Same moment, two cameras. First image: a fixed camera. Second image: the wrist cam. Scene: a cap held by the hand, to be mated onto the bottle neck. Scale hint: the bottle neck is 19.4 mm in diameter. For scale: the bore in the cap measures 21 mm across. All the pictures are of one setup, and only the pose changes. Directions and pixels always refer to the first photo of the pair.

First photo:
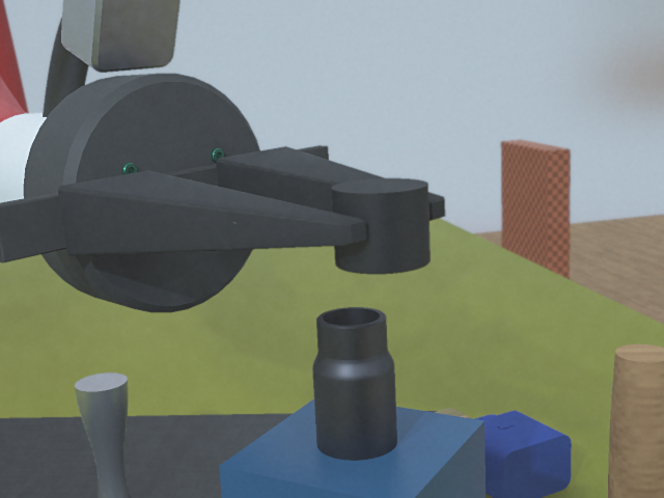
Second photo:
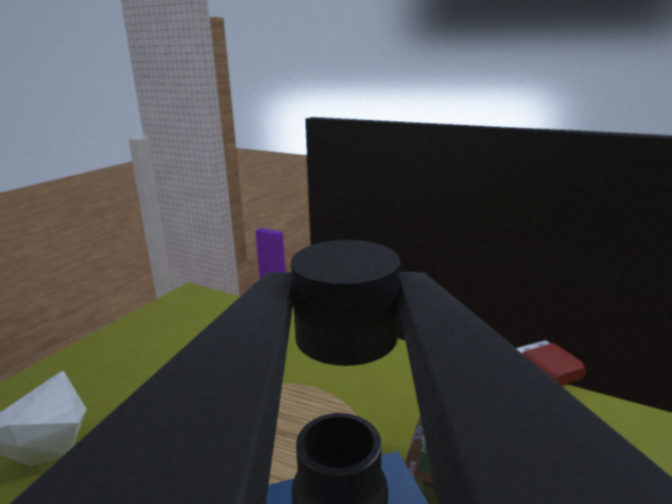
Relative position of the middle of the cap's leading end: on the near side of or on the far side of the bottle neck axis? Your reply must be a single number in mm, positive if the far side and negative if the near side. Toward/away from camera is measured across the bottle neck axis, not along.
-12.3
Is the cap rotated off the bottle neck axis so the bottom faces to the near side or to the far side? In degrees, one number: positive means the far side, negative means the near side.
0

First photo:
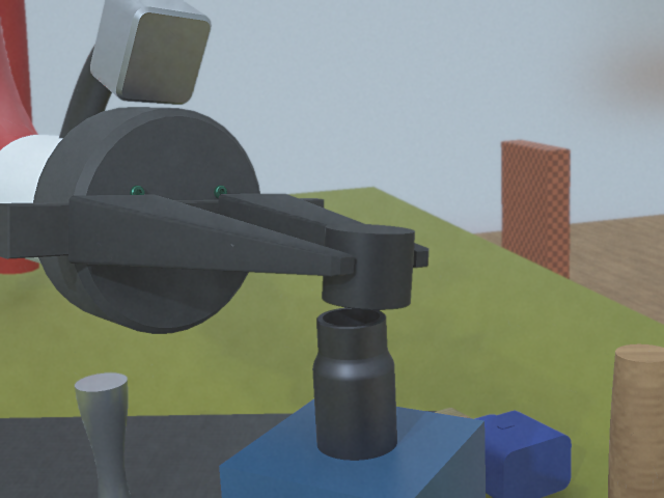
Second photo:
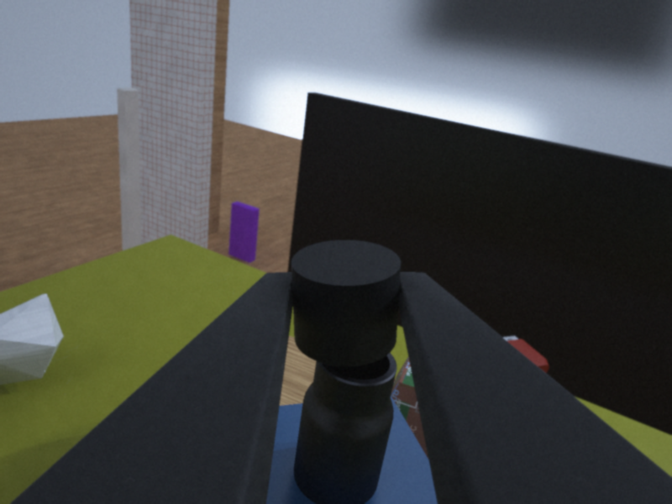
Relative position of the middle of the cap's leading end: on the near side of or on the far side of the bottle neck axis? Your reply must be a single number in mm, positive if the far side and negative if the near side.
0.5
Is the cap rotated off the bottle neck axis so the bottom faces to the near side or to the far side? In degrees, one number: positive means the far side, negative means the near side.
-5

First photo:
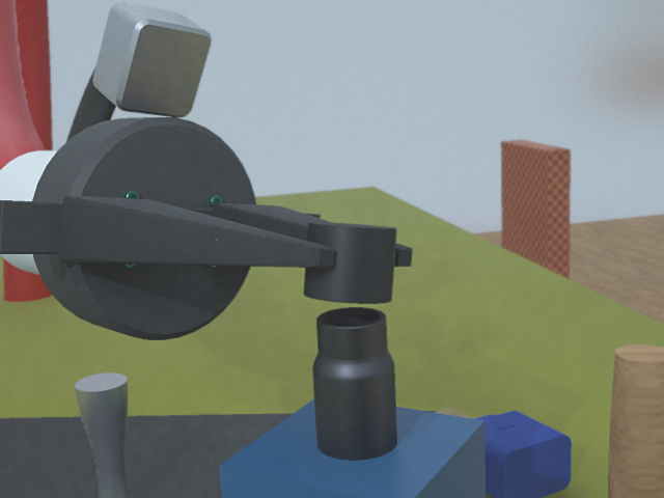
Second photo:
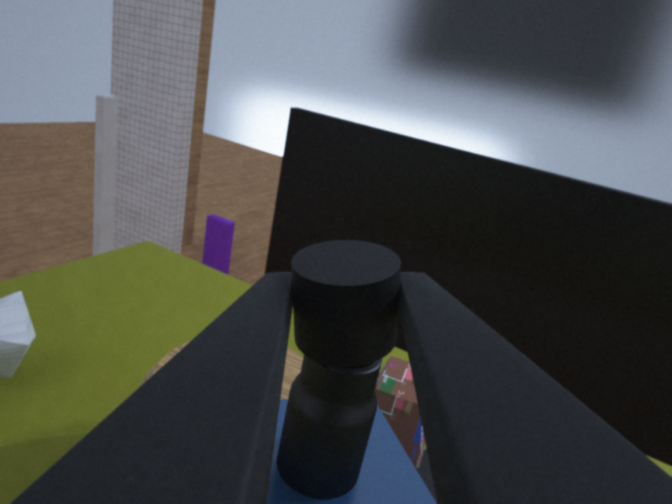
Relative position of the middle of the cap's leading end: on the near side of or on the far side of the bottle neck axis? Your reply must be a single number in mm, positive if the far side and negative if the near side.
2.1
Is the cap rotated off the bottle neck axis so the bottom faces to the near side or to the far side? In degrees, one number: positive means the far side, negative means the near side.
-9

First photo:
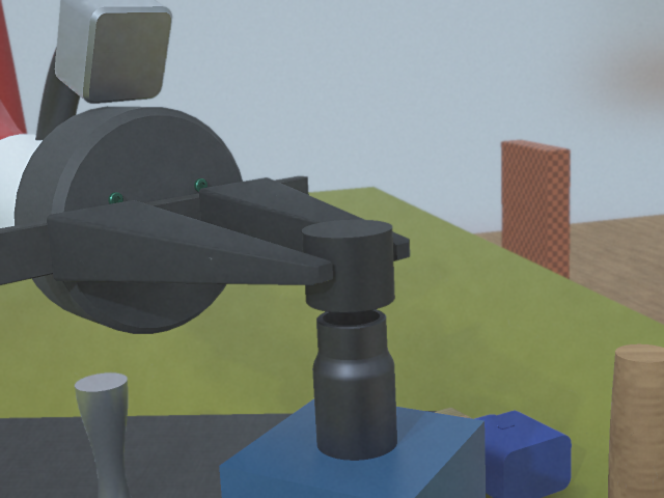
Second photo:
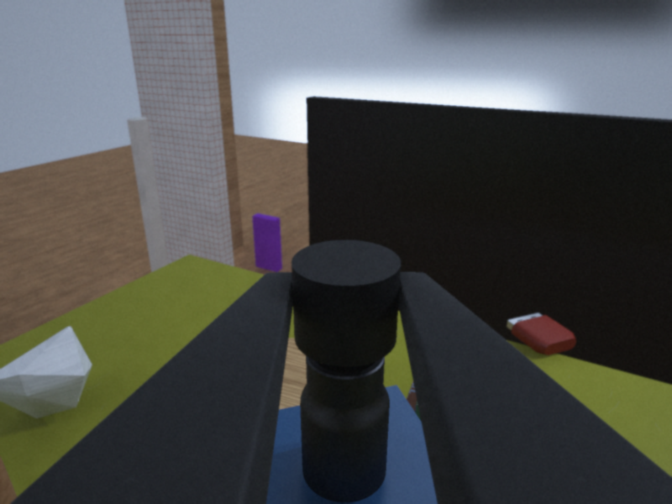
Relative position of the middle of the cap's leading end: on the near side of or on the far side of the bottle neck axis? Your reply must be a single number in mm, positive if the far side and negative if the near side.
0.0
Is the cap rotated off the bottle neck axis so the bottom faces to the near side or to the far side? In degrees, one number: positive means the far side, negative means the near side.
0

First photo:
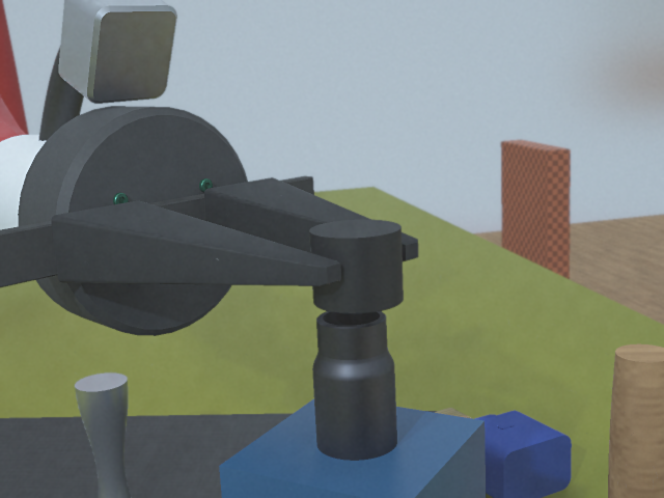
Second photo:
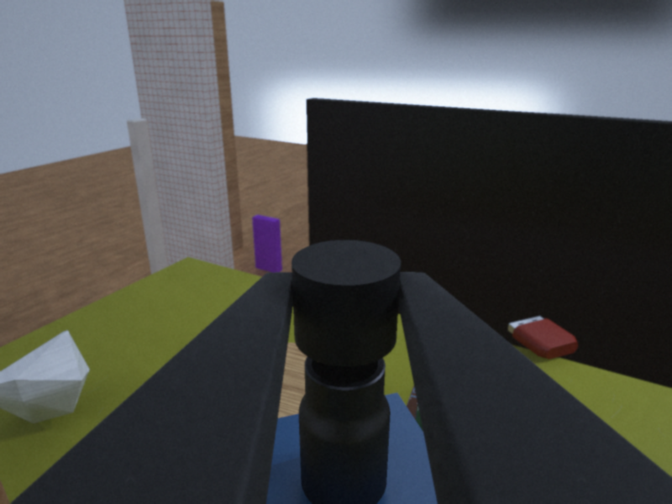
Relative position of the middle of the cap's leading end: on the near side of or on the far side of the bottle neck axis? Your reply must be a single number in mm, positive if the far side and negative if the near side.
-2.5
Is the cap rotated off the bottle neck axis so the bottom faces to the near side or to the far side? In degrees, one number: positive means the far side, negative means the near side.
0

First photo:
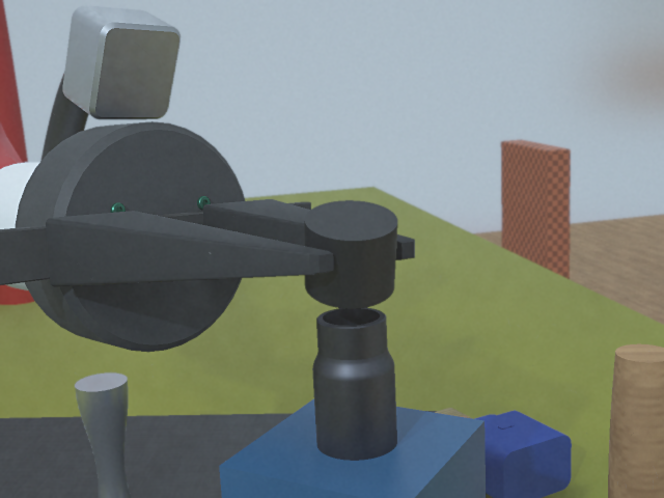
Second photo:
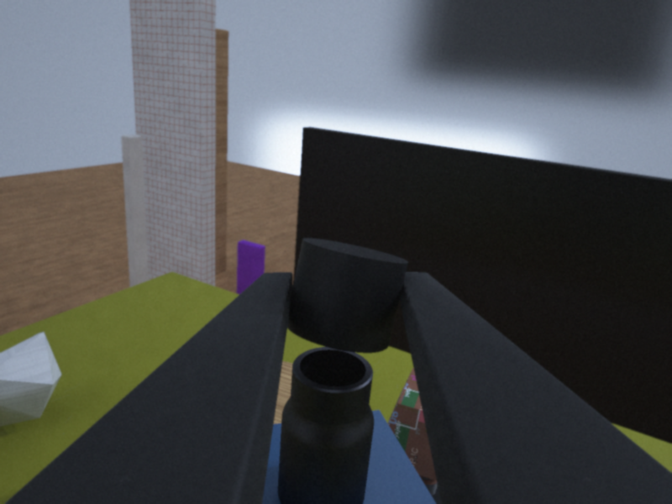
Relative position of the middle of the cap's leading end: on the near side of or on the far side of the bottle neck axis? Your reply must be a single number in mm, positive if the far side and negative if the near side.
-0.3
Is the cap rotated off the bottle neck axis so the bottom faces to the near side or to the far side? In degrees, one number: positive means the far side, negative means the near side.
15
